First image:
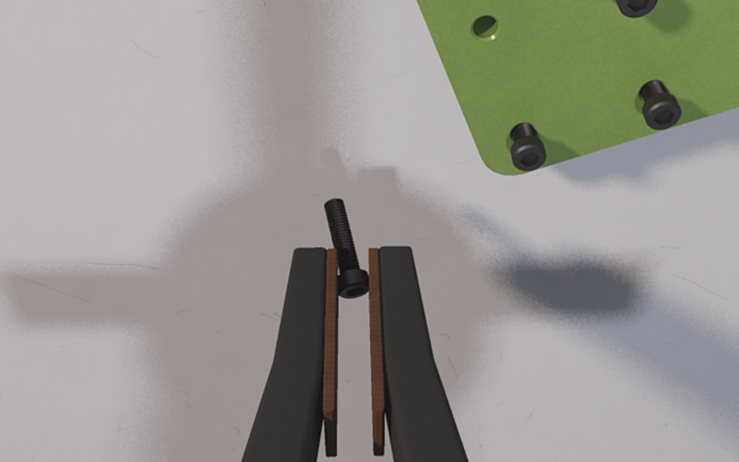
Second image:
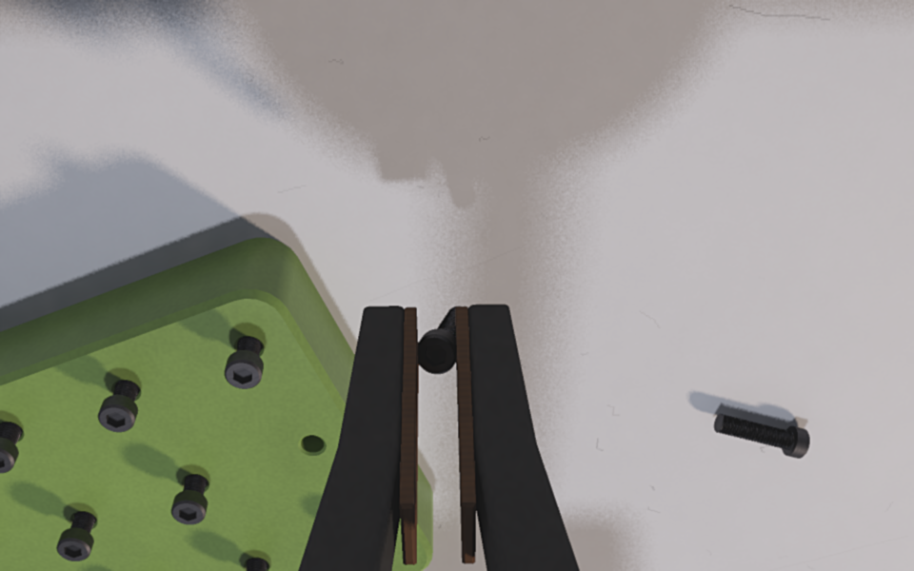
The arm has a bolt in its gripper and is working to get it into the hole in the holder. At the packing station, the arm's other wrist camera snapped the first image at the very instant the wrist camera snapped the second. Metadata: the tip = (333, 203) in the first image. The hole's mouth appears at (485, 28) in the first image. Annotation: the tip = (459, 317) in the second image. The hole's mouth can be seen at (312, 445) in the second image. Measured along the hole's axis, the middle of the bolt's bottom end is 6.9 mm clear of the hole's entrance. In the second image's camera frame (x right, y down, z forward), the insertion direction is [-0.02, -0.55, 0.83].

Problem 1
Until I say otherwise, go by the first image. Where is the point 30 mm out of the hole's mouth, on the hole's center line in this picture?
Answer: (509, 135)

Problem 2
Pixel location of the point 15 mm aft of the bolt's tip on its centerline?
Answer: (350, 273)

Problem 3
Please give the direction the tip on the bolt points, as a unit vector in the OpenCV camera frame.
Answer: [-0.22, -0.86, 0.47]

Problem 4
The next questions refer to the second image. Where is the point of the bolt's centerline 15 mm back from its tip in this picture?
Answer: (440, 346)

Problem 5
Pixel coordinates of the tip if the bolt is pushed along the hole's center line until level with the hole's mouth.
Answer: (458, 292)

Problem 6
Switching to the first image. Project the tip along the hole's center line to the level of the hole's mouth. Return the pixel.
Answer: (334, 179)

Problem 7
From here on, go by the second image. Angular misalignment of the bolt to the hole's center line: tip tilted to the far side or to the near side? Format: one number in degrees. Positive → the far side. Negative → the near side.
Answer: 17

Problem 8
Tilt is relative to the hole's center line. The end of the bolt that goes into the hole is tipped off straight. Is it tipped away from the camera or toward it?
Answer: away

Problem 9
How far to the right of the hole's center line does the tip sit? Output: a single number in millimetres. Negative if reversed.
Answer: 23.6

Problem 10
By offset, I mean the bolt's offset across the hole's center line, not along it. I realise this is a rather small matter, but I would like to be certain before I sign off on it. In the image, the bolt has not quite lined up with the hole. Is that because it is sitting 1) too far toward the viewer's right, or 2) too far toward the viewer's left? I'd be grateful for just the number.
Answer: 1

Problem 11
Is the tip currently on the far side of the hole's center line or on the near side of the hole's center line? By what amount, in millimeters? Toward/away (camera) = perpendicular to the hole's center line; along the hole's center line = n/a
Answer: near side, 35.3 mm

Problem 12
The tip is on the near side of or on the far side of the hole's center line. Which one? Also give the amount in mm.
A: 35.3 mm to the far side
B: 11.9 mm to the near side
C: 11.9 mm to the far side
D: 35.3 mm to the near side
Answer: D

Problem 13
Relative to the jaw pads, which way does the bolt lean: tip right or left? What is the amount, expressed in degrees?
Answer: right, 12°

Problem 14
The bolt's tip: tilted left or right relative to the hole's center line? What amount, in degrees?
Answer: right, 13°

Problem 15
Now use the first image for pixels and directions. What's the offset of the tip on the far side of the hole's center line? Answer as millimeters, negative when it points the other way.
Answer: 30.4

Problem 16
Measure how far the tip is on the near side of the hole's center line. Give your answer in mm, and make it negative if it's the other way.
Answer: -30.4

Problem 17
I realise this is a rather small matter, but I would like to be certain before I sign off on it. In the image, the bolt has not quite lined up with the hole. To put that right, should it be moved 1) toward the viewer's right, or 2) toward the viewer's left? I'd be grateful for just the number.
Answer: 1

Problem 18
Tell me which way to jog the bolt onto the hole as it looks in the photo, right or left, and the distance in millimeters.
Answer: Right, 29.6 millimeters
